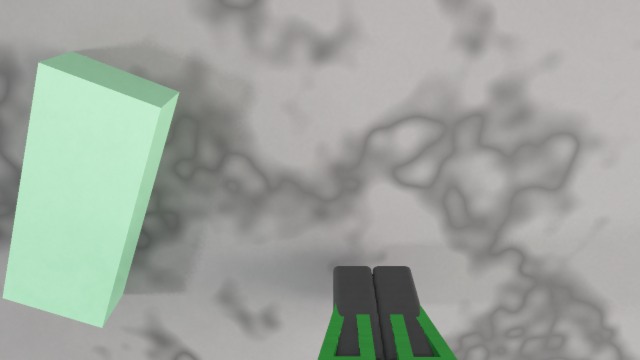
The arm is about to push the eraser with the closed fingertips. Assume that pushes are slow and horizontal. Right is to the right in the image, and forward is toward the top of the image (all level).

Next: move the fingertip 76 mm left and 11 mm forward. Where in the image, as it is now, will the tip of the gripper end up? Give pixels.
(22, 255)

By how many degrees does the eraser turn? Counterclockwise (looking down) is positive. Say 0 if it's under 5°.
-50
